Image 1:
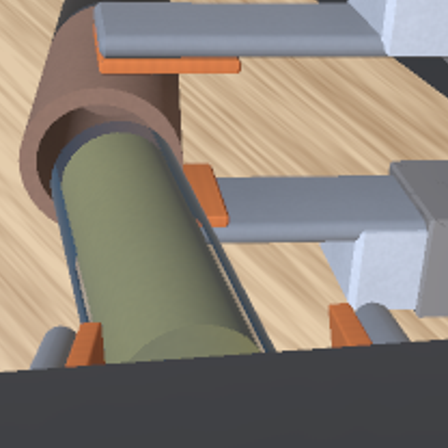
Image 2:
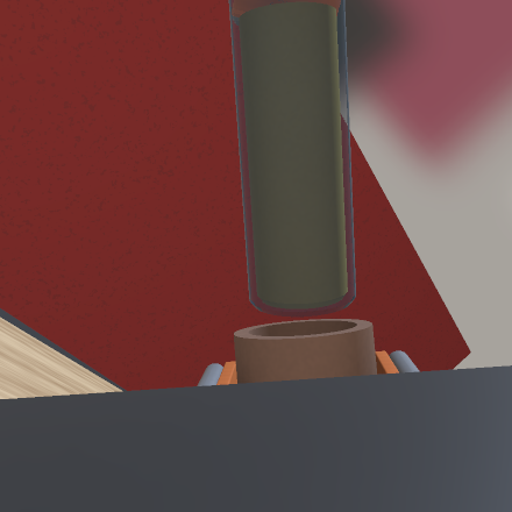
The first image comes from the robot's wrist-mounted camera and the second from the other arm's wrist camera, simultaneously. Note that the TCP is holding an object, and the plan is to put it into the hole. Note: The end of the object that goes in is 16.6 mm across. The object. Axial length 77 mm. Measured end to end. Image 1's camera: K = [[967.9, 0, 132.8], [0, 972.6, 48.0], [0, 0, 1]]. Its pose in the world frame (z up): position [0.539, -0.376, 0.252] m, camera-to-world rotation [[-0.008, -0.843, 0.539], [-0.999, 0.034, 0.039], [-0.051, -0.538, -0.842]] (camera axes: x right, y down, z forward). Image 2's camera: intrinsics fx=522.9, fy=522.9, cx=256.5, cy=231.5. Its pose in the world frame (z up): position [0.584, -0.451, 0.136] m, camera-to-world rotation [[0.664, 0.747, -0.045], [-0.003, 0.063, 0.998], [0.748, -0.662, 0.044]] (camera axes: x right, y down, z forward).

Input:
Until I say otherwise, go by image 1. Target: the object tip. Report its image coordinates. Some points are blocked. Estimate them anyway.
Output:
(114, 177)

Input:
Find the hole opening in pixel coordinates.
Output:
(100, 164)

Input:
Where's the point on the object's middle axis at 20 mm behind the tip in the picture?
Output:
(143, 258)

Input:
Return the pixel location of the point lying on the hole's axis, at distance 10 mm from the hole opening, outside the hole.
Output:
(96, 201)

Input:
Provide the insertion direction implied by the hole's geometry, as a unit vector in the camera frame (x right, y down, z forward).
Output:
[0.02, -0.35, 0.94]

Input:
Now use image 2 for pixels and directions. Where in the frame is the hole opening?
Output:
(302, 327)

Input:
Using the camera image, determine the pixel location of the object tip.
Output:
(302, 302)

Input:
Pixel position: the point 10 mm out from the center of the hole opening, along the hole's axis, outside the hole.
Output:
(296, 265)

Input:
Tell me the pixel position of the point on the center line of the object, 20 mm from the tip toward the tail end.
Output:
(295, 173)

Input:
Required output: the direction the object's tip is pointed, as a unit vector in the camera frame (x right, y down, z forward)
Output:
[0.06, 0.99, 0.14]

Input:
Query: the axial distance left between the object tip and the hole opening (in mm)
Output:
4.2

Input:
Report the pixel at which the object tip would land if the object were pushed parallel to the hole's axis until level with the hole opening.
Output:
(304, 329)

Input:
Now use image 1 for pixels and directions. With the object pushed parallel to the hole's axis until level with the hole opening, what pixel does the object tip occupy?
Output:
(115, 162)

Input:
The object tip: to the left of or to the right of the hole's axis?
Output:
Right

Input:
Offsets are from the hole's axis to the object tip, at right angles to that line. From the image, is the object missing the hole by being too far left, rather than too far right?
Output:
No

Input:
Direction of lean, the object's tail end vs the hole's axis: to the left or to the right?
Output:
Right

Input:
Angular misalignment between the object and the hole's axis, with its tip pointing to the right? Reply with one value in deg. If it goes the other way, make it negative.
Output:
-11.6

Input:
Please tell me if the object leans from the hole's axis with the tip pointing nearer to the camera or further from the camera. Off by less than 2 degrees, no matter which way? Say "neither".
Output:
Further

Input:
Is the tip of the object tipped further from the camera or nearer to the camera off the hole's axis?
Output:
Further
